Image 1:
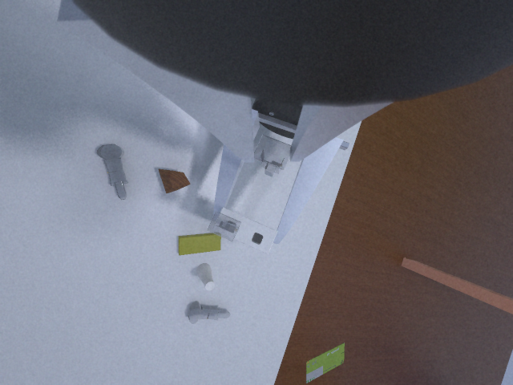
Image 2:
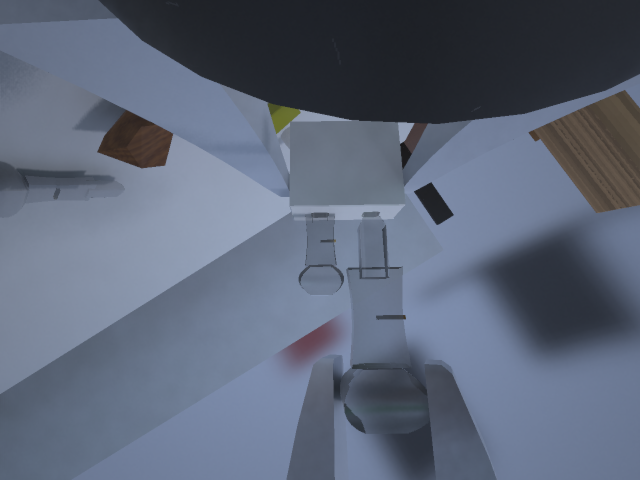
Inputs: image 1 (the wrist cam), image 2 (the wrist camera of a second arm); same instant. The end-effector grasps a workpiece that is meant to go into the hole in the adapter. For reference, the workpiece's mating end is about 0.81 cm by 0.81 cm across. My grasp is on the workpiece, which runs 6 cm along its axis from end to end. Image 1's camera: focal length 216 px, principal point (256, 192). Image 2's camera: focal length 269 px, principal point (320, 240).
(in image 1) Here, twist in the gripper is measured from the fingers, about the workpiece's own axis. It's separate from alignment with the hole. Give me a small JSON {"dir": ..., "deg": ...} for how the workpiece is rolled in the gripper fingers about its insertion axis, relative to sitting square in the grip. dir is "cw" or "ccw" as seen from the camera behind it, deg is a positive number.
{"dir": "cw", "deg": 24}
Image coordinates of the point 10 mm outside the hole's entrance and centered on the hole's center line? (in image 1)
(257, 238)
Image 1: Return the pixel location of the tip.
(270, 172)
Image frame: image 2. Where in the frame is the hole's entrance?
(370, 214)
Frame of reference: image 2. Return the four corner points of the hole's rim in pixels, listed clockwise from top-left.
(363, 211), (380, 211), (377, 217), (360, 217)
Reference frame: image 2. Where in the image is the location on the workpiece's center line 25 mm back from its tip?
(375, 294)
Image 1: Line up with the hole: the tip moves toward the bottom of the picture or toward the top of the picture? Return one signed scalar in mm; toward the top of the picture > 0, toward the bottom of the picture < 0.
-58
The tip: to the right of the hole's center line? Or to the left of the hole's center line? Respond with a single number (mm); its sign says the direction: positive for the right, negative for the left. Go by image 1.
12
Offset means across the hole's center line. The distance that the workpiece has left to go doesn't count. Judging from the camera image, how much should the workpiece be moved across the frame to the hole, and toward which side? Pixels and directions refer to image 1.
12 mm toward the left
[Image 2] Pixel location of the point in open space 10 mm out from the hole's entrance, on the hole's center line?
(371, 232)
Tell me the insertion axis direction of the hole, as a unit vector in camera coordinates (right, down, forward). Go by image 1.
[0.03, 0.17, 0.99]
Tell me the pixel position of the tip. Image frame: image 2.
(370, 214)
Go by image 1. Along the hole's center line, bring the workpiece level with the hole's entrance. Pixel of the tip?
(269, 177)
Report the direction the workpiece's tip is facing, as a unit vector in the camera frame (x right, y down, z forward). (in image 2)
[-0.02, -0.97, 0.23]
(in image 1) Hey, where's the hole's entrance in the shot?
(257, 238)
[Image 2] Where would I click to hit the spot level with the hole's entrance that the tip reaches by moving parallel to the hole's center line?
(366, 159)
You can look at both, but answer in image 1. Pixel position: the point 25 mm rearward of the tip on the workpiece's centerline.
(271, 164)
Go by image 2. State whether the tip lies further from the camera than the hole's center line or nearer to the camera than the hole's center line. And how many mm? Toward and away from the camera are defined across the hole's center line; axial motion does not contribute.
nearer, 60 mm
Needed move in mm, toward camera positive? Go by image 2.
-60 mm
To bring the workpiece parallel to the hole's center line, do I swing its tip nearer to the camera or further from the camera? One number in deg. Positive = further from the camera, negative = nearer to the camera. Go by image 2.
0
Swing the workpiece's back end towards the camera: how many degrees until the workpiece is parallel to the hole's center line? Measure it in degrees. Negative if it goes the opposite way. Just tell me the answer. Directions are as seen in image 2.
0
